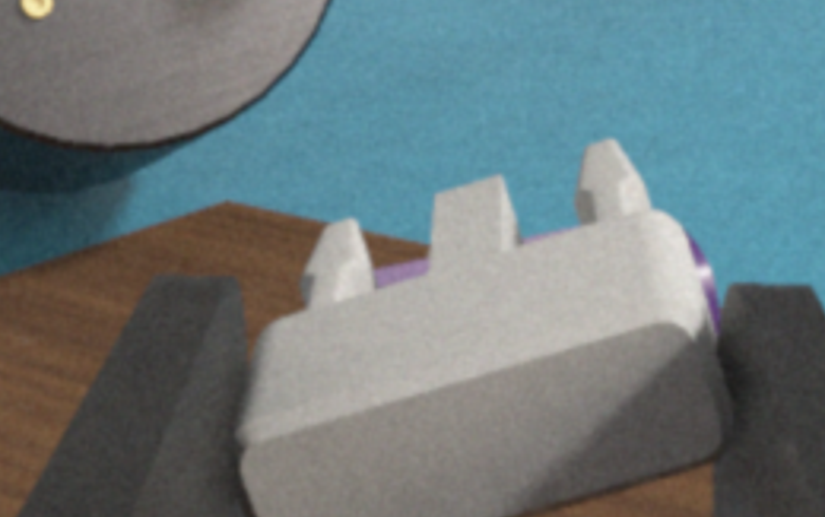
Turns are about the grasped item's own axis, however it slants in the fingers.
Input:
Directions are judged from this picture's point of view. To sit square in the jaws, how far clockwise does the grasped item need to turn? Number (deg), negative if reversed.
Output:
19

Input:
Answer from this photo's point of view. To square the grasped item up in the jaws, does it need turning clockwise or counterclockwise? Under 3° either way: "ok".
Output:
clockwise

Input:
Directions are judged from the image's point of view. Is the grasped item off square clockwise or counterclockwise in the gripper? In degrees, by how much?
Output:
counterclockwise, 19°
